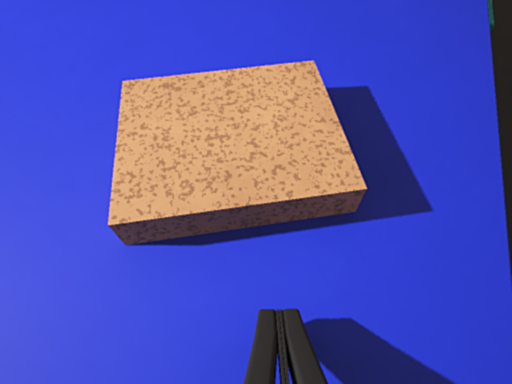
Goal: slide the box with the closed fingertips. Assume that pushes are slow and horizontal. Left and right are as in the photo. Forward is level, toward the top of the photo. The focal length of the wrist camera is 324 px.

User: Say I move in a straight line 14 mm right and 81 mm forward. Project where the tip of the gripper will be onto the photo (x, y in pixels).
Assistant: [296, 184]

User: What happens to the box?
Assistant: It slides, and turns counterclockwise by about 10° (seen from above).
